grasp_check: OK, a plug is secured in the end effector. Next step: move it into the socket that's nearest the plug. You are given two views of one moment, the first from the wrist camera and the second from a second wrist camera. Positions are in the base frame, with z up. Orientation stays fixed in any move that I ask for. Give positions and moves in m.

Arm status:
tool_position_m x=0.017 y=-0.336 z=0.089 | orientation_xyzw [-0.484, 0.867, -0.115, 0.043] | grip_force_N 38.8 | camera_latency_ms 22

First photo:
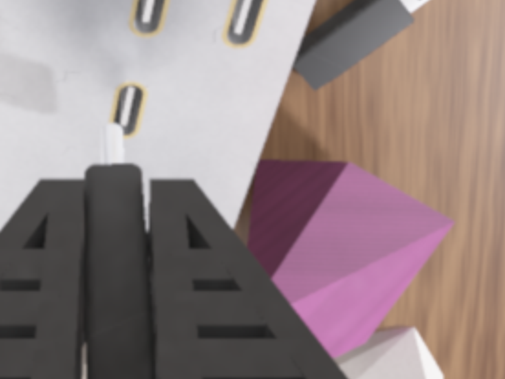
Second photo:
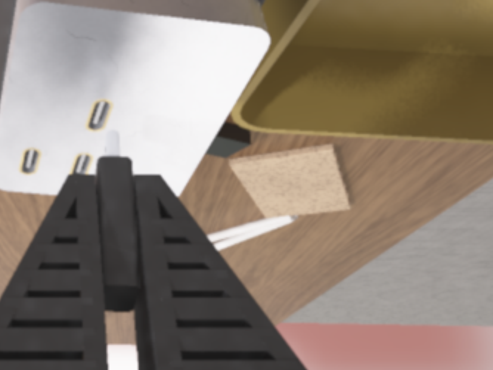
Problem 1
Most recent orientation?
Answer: [-0.484, 0.867, -0.115, 0.043]
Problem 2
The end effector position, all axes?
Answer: x=0.017 y=-0.336 z=0.089
